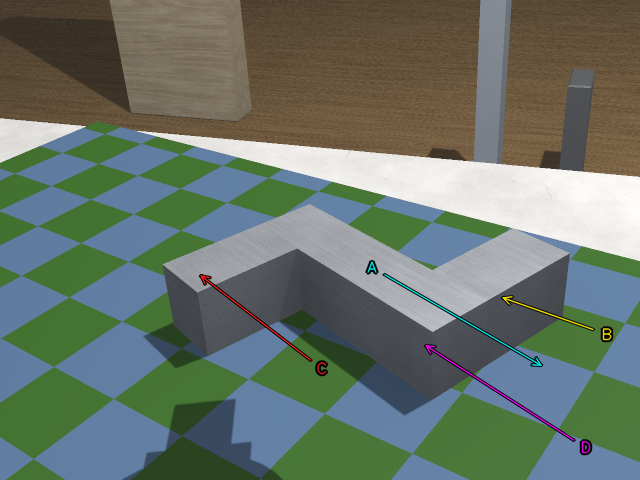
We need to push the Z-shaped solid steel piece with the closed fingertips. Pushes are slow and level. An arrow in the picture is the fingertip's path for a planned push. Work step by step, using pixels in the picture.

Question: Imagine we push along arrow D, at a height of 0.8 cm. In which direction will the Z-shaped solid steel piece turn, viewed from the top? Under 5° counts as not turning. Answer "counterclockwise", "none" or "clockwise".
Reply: Center of mass: (363, 290)
Path: (573, 440) to (426, 345)
Looking along the push, its line passes 0.1 cm left of the center of mass.
That leaves almost no lever to turn it.
Answer: none
